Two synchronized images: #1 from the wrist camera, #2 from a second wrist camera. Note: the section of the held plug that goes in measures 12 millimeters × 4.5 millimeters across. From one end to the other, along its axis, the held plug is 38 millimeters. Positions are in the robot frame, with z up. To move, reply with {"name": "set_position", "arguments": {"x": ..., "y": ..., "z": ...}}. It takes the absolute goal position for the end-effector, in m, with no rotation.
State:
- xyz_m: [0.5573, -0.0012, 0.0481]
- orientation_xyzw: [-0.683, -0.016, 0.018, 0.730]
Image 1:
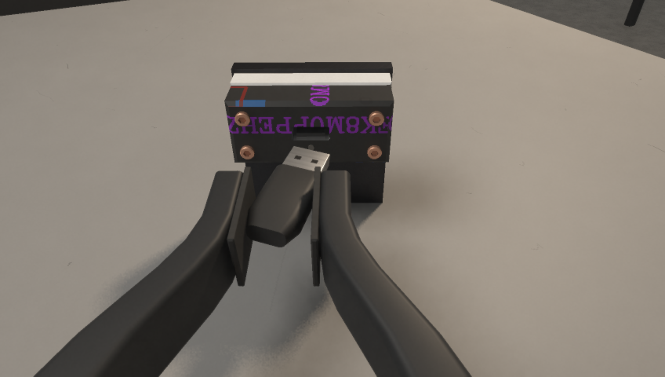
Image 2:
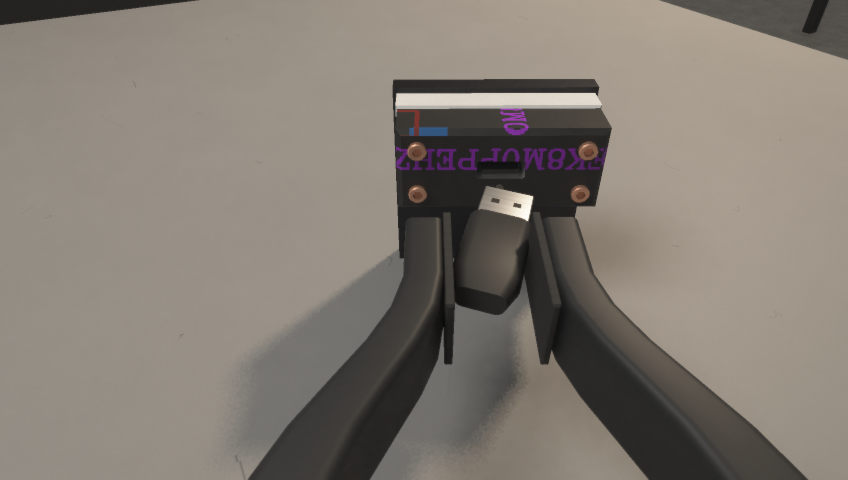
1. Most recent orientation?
[-0.683, -0.016, 0.018, 0.730]
